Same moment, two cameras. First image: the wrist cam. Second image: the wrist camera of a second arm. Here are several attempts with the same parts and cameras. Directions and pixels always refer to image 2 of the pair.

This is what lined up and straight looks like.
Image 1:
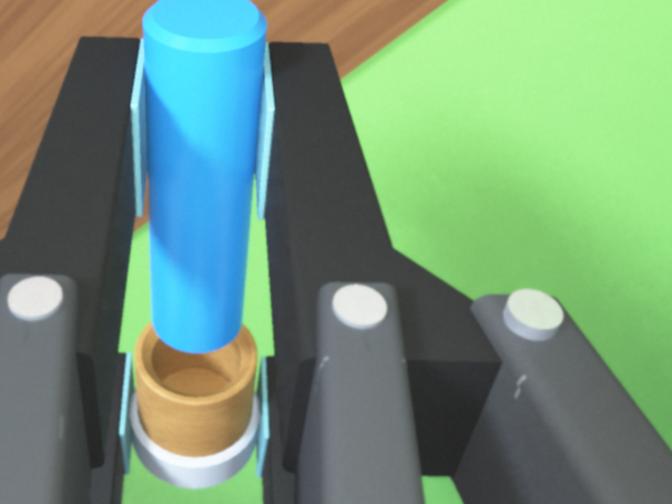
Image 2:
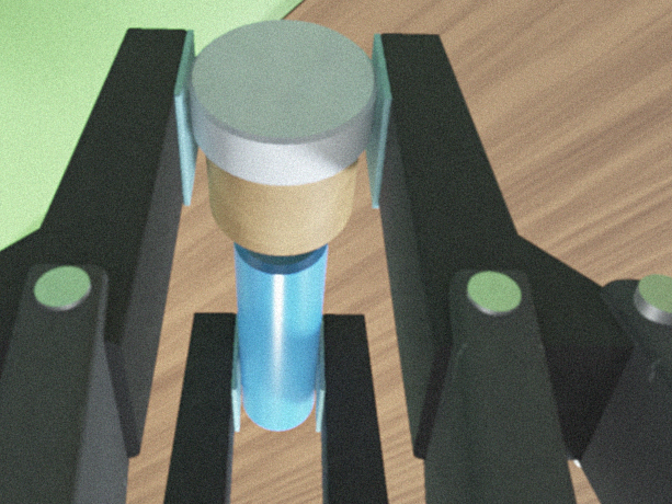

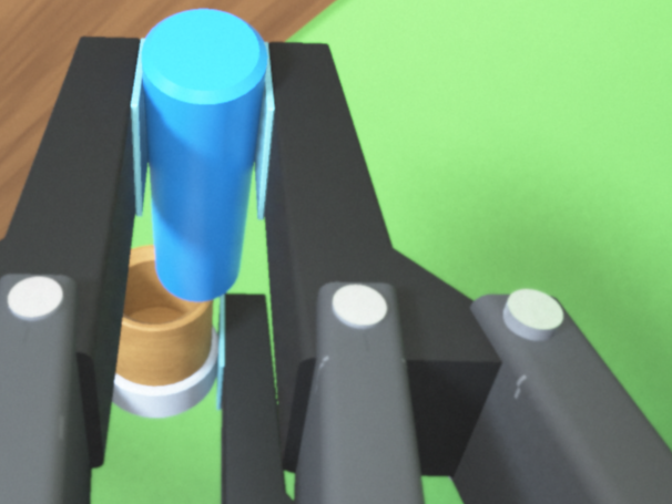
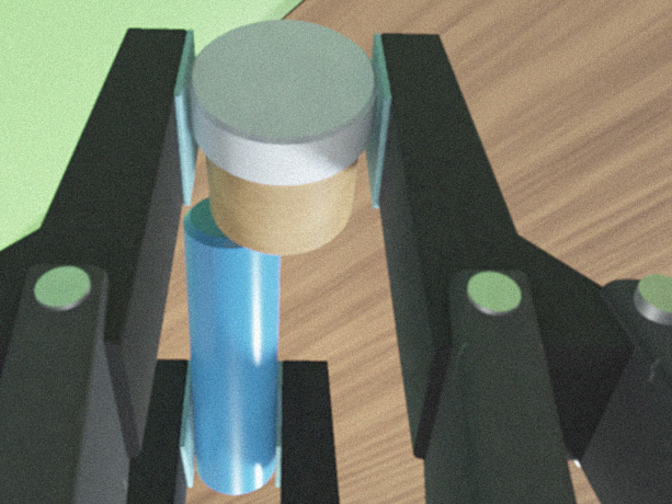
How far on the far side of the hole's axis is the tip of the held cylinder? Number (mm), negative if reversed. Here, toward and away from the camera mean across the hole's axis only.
+1.0
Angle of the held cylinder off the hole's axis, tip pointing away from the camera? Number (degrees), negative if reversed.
+18
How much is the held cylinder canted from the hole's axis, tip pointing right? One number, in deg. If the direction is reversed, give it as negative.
+1
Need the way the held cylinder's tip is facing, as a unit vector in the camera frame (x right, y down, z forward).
[0.03, -0.87, -0.48]

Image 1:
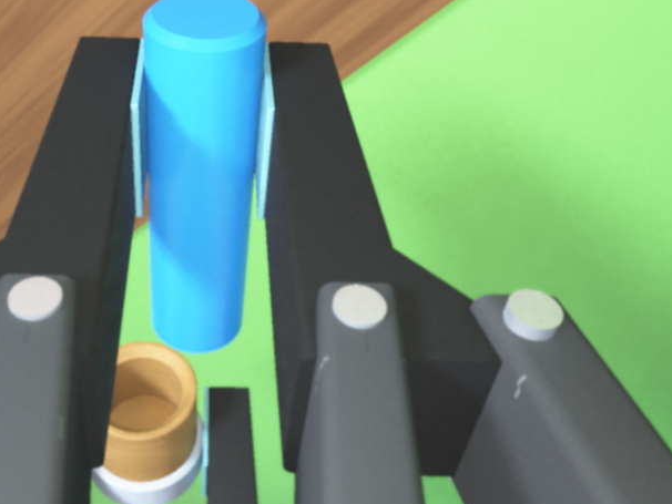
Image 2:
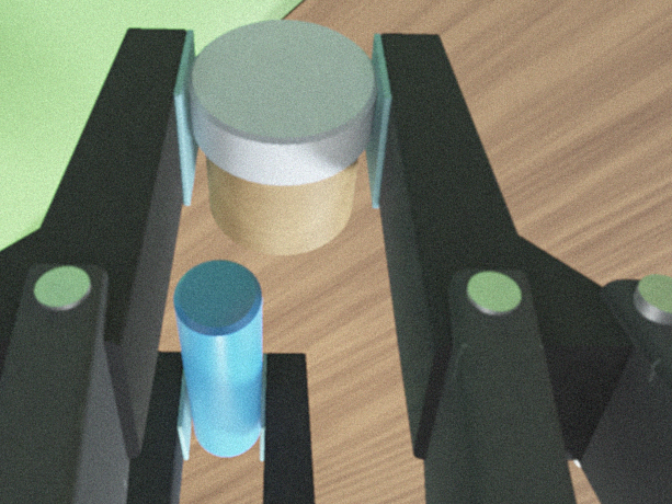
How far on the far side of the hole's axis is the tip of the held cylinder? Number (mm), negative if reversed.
-1.1
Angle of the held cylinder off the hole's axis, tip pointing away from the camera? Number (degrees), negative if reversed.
-3
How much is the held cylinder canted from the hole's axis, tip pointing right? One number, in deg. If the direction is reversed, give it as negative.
0
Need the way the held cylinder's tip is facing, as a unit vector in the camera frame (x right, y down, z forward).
[0.04, -0.65, -0.76]

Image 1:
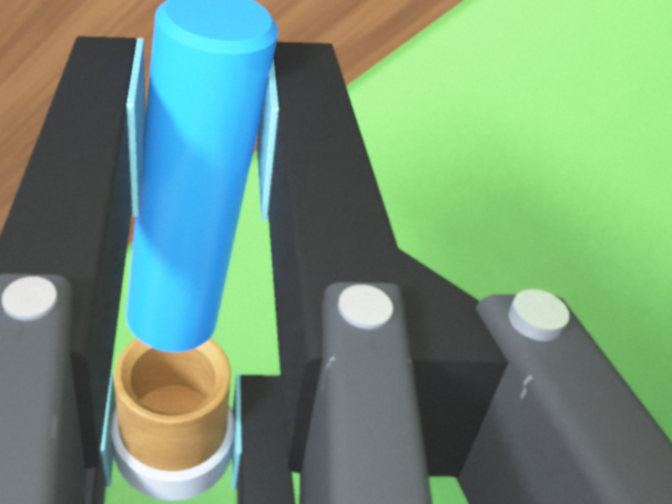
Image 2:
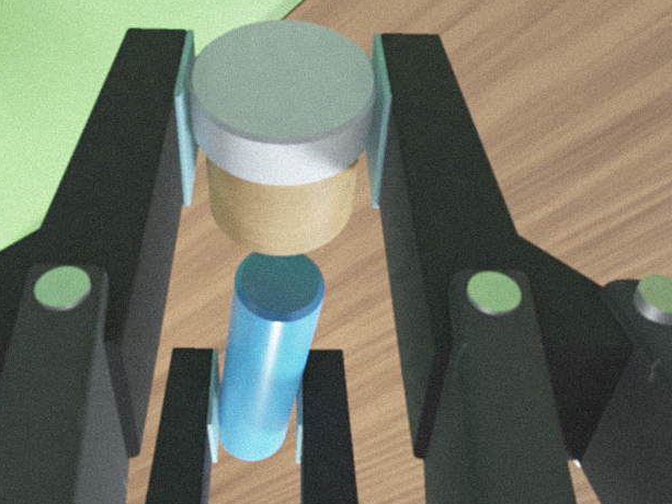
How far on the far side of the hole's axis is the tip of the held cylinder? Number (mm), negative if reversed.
-2.7
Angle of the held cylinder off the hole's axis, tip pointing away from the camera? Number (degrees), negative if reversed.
0
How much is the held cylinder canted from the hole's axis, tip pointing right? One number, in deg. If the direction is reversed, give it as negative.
+6
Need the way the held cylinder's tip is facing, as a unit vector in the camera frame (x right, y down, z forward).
[0.14, -0.68, -0.72]

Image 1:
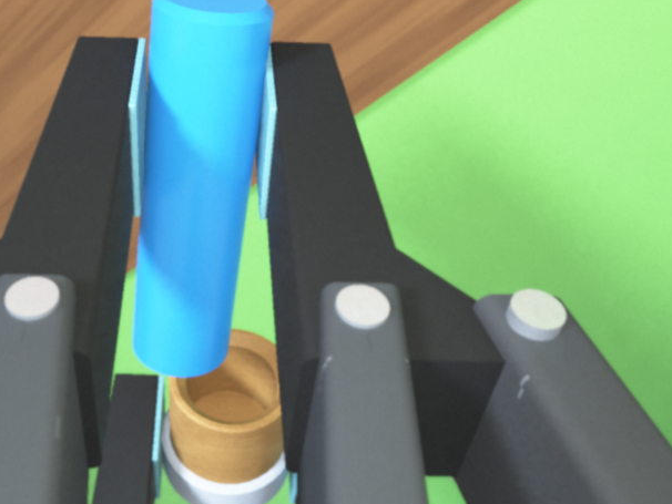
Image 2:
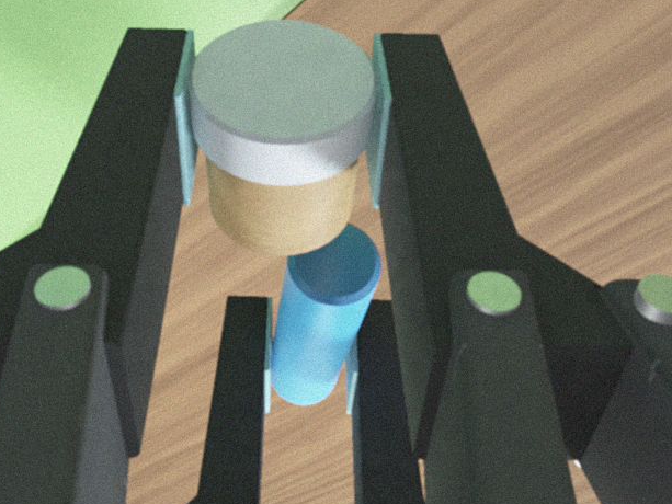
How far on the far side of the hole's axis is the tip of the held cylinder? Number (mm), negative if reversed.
-2.7
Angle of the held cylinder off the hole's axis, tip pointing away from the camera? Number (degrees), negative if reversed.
-10
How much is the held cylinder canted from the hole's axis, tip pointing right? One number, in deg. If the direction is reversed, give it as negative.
+4
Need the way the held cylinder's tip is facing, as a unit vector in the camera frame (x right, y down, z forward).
[0.09, -0.54, -0.83]

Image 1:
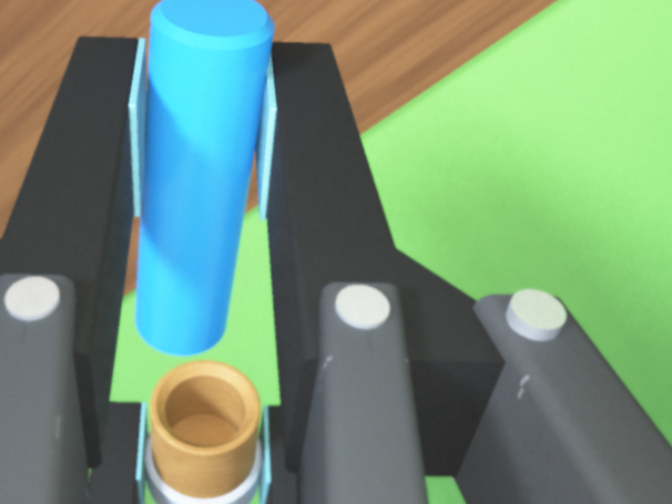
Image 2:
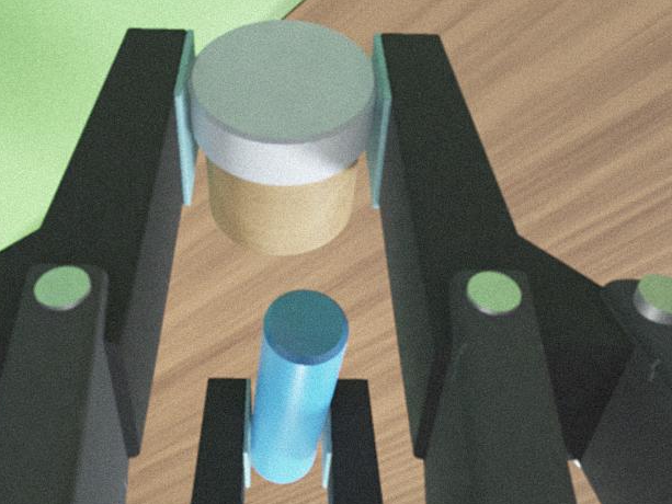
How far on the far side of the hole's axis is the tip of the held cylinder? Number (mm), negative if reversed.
-4.1
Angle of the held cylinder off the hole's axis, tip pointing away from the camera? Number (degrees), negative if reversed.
-1
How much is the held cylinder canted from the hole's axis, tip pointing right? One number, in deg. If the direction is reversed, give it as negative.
+4
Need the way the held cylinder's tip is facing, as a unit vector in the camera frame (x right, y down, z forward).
[0.10, -0.67, -0.74]
